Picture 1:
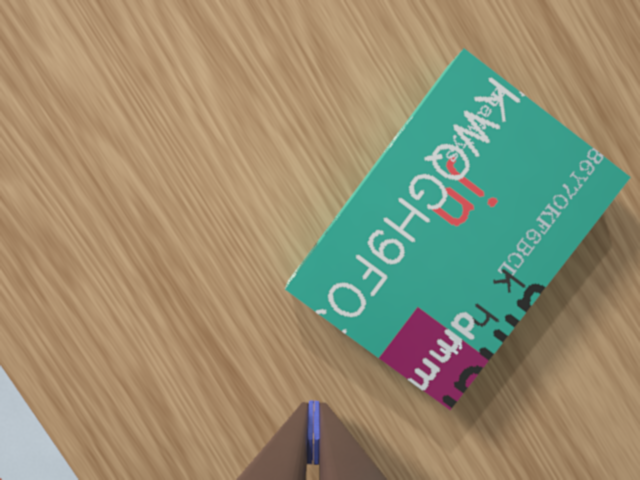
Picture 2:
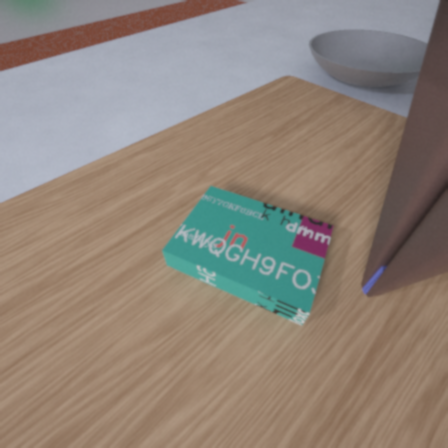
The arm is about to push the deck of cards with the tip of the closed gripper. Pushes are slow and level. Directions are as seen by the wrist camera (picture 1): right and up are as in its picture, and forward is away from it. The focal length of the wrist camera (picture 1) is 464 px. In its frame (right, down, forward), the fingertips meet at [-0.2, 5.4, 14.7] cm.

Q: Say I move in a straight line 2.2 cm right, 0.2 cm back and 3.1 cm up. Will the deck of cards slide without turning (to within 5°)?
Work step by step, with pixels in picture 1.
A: The push goes from [313, 411] to [384, 315].
In picture 1, it goes mostly up.
The center of mass is at [448, 232].
The push's line passes through the center of mass.
Pushing up, through the center of mass, slides it with almost no turn.
Answer: Yes.

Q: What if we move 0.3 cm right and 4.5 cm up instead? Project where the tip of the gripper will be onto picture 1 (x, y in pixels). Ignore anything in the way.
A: [323, 270]

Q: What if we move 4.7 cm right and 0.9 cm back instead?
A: [471, 422]
